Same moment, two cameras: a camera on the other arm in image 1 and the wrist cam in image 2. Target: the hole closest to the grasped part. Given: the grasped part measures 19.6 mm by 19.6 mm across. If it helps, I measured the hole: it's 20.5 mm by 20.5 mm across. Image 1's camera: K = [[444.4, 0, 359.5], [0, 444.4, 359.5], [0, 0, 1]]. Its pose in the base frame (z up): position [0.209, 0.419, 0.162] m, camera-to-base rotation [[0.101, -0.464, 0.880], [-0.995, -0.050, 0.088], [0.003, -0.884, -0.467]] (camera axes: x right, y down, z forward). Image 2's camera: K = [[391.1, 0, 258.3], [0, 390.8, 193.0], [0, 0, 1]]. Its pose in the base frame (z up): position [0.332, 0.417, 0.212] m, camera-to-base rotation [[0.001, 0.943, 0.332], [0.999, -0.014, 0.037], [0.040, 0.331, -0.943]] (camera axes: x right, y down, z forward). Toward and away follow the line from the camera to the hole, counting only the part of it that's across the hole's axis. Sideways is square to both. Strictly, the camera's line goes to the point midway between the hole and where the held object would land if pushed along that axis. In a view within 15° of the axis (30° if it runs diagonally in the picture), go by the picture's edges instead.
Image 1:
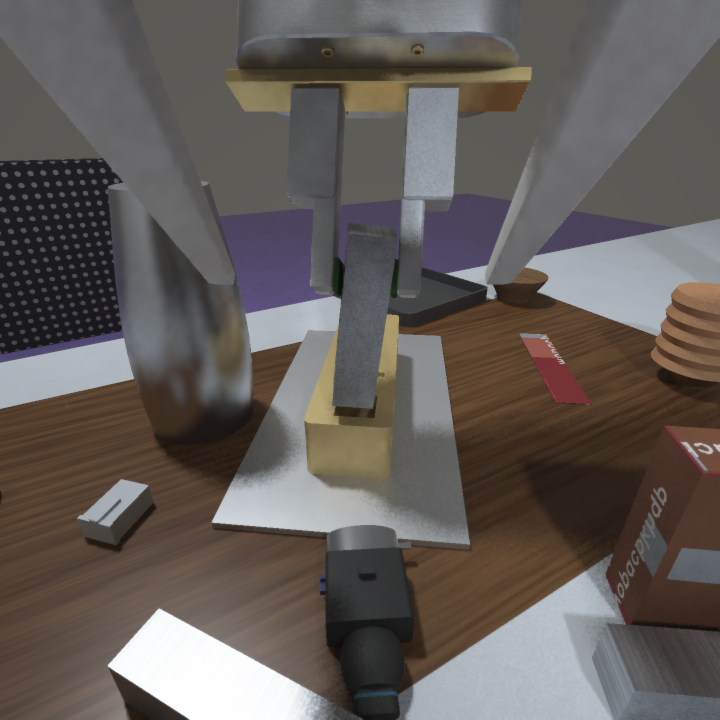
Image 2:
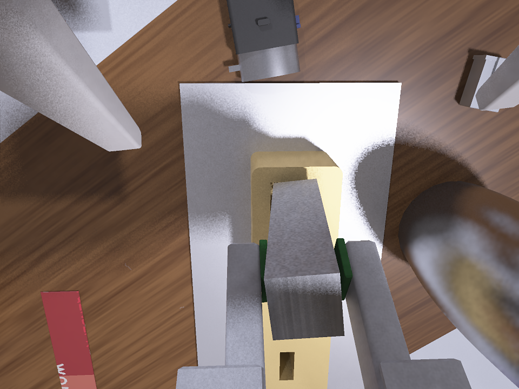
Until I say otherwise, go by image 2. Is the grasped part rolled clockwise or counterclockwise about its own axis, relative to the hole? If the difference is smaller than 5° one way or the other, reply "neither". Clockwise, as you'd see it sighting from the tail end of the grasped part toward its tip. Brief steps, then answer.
Across its tip, its midline runs from (275, 203) to (318, 198)
Matched to the hole, that would run from (275, 200) to (318, 201)
So it's rolled about 8° counterclockwise
So: Counterclockwise
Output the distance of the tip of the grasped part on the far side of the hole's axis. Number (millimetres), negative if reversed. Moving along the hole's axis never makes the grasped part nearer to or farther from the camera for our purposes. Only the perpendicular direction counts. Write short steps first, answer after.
Image 2: tip at (297, 200), hole at (291, 202)
Image 1: tip at (352, 396), hole at (356, 405)
Let g be the gap along the axis, d the offset away from image 2's camera, and s the offset to the right in image 2
s ≈ 2.6 mm
In image 2 it looks 0.3 mm out along the axis: 0.37 g + 0.93 d - 0.02 s = 0.3
In image 1 it looks 4.6 mm out along the axis: 0.83 g + 0.54 d - 0.13 s = 4.6
Solving: g = 7.7 mm, d = -2.7 mm
So: -2.7
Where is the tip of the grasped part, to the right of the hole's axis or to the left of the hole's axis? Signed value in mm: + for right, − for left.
+2.6
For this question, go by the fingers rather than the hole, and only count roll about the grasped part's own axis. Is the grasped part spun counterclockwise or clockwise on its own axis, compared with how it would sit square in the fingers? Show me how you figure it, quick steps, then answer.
Across its tip, its midline runs from (275, 203) to (318, 198)
Square in the fingers, that would run from (275, 200) to (318, 201)
So it's rolled about 8° counterclockwise
So: Counterclockwise
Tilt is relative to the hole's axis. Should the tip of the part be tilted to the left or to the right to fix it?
The tip should be tilted to the left.
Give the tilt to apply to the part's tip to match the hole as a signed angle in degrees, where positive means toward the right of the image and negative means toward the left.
-6°
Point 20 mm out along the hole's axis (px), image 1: (356, 371)
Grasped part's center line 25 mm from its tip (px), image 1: (357, 351)
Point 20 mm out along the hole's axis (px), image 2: (297, 218)
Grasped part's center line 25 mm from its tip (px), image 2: (298, 222)
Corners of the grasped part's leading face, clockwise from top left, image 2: (273, 183), (316, 178), (320, 218), (278, 222)
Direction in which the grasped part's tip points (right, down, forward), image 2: [0.07, -0.33, 0.94]
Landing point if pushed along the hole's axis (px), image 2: (294, 195)
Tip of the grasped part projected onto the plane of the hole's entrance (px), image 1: (352, 409)
